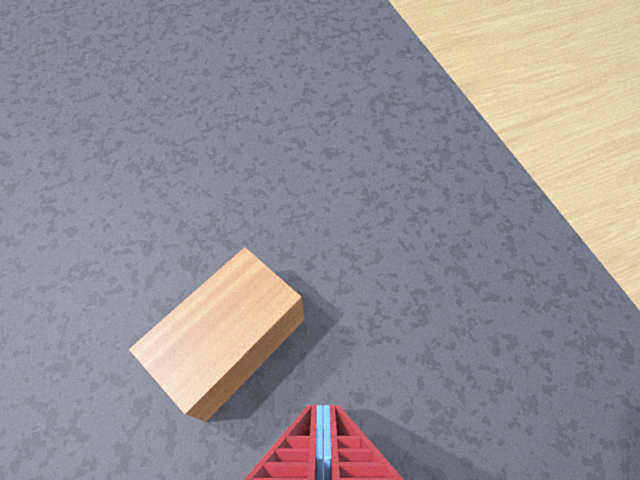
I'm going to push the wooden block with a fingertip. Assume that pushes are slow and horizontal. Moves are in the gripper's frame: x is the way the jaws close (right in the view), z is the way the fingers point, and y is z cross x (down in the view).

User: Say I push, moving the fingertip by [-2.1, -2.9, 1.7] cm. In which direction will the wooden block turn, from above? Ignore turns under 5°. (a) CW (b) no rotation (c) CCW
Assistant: c
